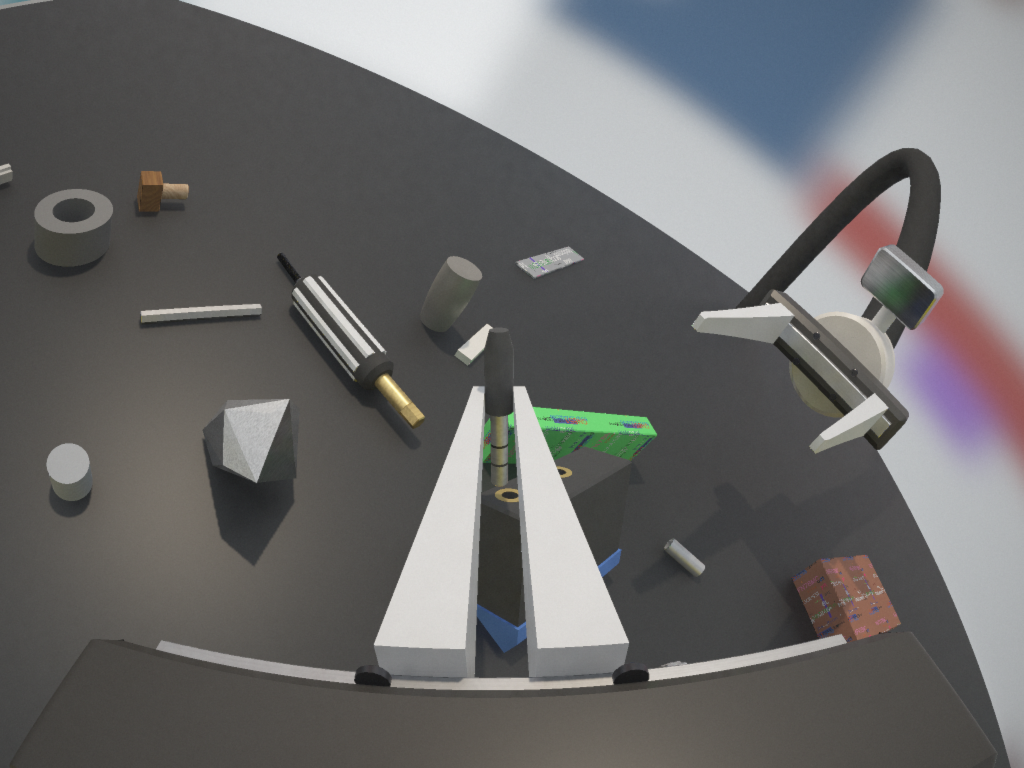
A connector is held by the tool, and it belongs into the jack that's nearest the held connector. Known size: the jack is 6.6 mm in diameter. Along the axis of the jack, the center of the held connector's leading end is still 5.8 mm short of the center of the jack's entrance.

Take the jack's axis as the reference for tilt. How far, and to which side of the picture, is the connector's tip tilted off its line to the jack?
3° to the right

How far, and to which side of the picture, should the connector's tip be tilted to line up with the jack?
3° to the left

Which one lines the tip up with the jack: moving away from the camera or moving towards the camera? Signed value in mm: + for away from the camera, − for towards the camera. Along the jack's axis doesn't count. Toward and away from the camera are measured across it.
2.4

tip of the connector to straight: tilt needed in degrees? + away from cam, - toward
-7°

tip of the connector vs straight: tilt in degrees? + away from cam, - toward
+7°

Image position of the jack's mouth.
(510, 495)

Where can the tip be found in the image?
(499, 483)

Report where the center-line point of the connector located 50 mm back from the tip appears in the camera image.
(498, 356)

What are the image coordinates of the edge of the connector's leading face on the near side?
(499, 486)

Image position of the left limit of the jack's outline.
(501, 494)

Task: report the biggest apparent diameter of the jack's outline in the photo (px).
17 px

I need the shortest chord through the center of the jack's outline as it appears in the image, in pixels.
8 px

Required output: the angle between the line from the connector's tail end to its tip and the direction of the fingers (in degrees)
90°

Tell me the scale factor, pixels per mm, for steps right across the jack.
2.6

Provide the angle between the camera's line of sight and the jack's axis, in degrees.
64°

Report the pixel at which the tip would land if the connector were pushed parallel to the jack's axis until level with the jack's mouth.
(498, 497)
